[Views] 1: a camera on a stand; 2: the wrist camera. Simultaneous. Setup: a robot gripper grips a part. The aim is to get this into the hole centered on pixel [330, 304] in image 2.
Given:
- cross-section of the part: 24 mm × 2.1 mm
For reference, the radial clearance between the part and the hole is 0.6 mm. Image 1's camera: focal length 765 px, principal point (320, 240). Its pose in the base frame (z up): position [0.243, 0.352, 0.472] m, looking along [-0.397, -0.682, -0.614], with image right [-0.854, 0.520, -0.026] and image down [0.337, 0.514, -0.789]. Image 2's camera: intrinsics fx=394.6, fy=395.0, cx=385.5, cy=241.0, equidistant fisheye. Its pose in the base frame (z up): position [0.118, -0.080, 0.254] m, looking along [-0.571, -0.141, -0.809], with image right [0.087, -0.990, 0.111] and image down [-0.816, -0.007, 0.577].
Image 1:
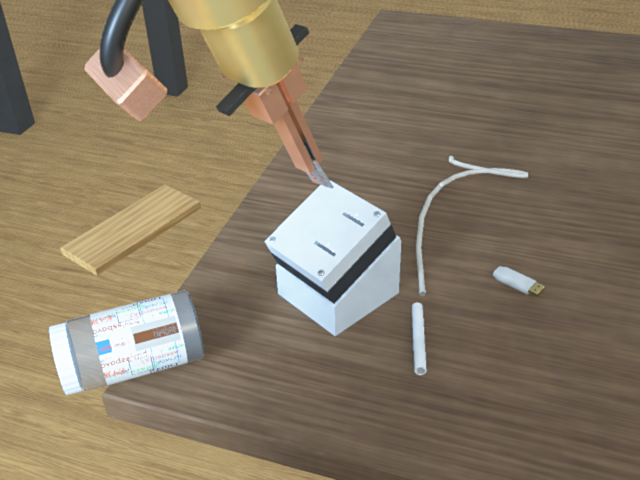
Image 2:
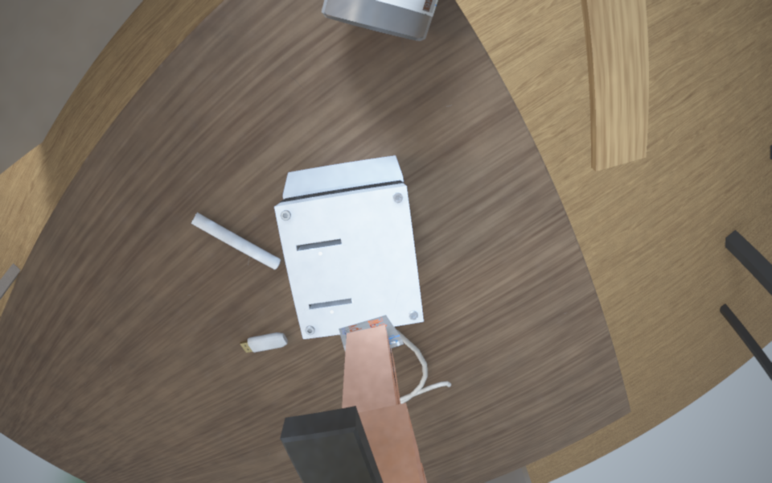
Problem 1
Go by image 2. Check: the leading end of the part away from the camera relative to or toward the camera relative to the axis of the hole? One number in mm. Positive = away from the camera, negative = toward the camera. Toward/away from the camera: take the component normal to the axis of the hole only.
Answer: -6.5
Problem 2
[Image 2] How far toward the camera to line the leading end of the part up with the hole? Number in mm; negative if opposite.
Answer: -6.5
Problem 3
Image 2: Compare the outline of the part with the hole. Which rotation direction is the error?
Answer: Counterclockwise
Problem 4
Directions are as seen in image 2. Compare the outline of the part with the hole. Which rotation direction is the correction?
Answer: Clockwise
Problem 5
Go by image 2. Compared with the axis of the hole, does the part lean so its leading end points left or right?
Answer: Left
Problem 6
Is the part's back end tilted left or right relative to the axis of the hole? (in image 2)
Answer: Right
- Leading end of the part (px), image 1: (323, 184)
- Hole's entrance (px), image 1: (352, 218)
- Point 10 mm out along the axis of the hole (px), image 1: (349, 211)
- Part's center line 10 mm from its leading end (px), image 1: (317, 176)
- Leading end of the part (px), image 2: (362, 323)
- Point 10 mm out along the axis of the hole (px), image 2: (329, 311)
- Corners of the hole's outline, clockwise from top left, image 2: (308, 304), (351, 298), (352, 303), (309, 309)
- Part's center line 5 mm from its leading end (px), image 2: (364, 327)
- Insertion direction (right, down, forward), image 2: [-0.06, -0.23, 0.97]
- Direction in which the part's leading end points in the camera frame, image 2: [-0.22, -0.16, 0.96]
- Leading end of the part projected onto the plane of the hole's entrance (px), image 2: (362, 296)
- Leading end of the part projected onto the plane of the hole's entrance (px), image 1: (336, 211)
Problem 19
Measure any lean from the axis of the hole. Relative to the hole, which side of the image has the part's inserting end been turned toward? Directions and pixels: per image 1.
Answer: Right
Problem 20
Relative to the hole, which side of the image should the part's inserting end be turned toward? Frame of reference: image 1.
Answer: Left
